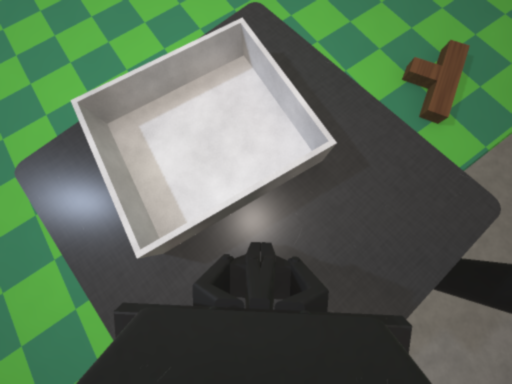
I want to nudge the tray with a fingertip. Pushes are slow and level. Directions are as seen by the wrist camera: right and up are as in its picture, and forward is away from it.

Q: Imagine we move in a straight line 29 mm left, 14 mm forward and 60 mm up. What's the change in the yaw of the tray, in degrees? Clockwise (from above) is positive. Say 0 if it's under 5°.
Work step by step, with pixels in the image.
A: The push goes from [260, 255] to [224, 176].
In the image, it goes mostly up.
The center of mass is at [205, 136].
The push's line passes through the center of mass.
Pushing up, through the center of mass, slides it with almost no turn.
Answer: 0
